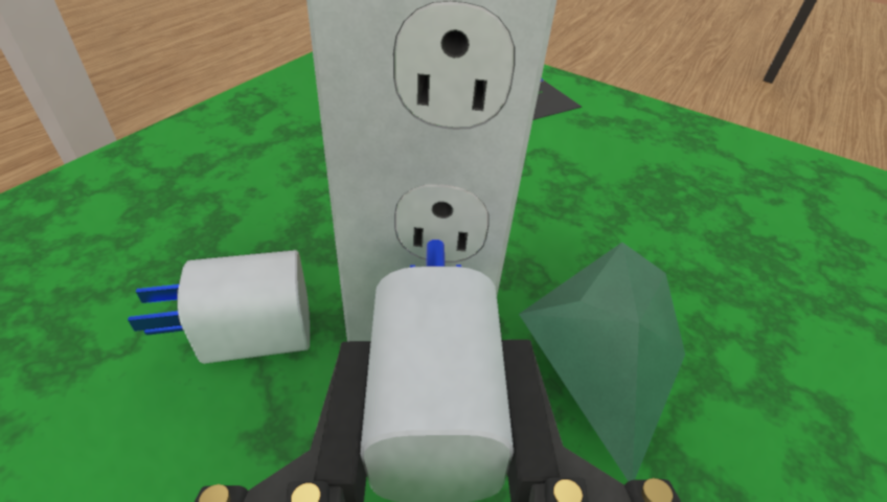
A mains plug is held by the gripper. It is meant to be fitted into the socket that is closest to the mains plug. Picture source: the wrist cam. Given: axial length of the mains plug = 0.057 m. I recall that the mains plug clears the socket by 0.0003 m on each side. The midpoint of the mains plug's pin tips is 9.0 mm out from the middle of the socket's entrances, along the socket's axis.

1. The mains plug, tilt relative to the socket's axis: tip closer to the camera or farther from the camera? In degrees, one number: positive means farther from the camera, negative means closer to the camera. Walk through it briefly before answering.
If it were straight, the mains plug would be seen about 45° from end-on
It's seen about 48° from end-on
Its rear end leans 48 - 45 = 3° farther from the camera, so its tip points closer to the camera
So: -3
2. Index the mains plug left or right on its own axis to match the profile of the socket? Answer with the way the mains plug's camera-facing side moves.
Right
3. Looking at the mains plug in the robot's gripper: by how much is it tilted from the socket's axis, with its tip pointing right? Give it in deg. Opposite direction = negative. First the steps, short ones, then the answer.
Tip at [435, 259]
50 mm back along its center line: [436, 438]
If it were straight, that would be at [412, 432]
The difference has a component of 25.8 px right
At about 4.88 px/mm, that's 25.8 / 4.88 = 5.3 mm
Its rear end leans asin(5.3 / 50) = 6° that way, so its tip points left
So: -6
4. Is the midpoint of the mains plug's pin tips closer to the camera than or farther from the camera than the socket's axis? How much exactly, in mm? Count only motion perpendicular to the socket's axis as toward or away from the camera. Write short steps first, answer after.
Tip at [435, 259], socket at [441, 226]
Gap along the axis ≈ 9.0 mm
Pushed straight in, it lands at [438, 237]
Its miss has a component of 11.1 px farther from the camera
Scale that way ≈ 2.62 px/mm
Offset = 11.1 / 2.62 = 4.2 mm
So: Farther, 4.2 mm
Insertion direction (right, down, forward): [0.09, -0.69, 0.72]
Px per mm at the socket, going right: 3.6
